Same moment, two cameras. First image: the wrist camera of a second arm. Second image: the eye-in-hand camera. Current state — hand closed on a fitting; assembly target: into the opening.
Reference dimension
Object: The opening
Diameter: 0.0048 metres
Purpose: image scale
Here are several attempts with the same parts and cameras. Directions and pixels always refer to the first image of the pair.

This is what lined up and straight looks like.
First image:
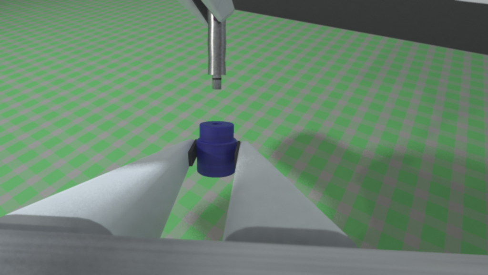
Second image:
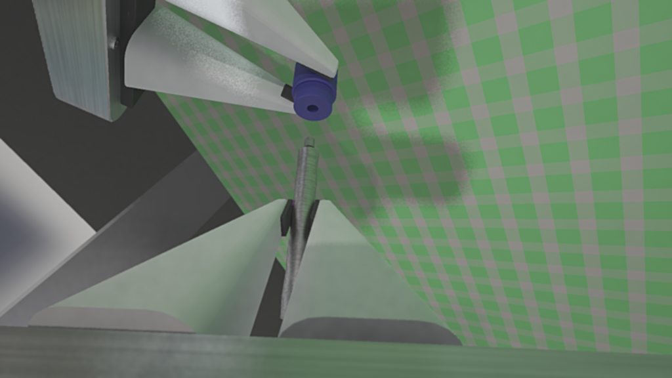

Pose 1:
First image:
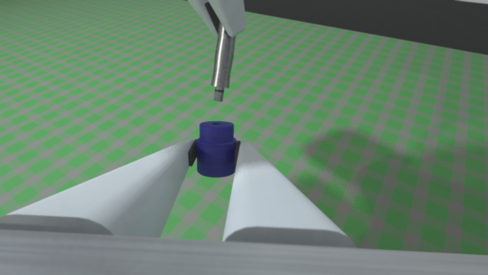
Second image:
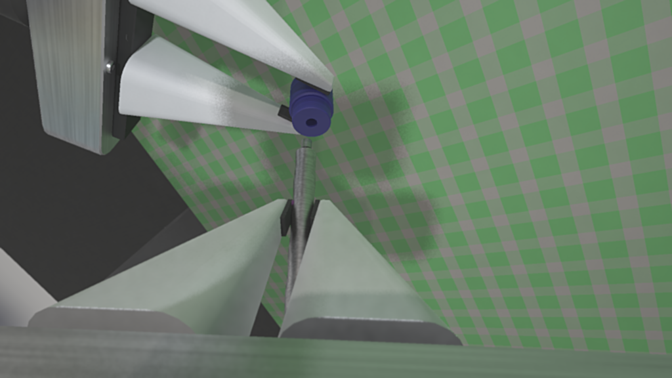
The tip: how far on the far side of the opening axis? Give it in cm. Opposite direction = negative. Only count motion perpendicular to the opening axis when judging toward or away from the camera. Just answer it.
-0.19
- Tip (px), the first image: (218, 100)
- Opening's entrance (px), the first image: (216, 123)
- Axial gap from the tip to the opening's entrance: 1.10 cm

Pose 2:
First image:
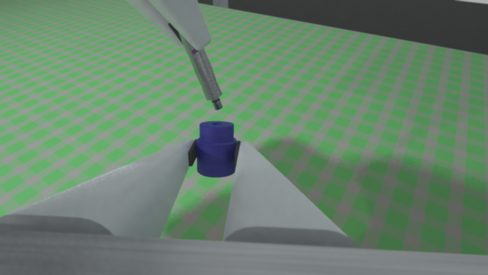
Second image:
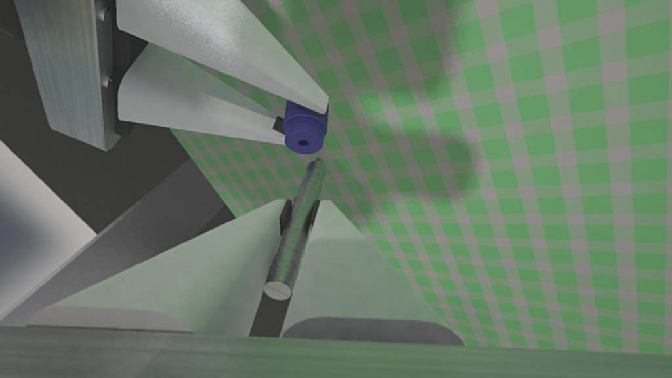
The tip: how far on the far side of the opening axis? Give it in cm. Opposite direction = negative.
0.76
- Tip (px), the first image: (218, 108)
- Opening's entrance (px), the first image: (216, 123)
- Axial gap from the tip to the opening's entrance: 0.65 cm

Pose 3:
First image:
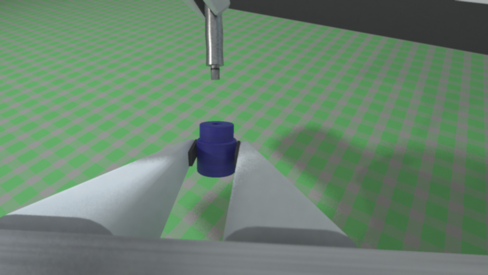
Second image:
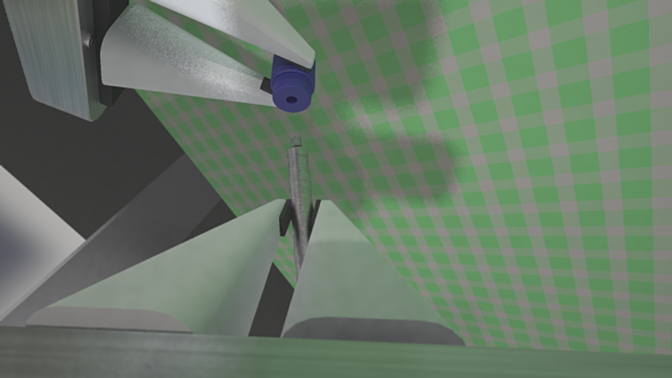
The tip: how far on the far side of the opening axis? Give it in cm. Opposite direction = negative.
0.28
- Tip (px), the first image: (215, 79)
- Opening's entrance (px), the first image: (216, 123)
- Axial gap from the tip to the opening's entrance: 2.06 cm
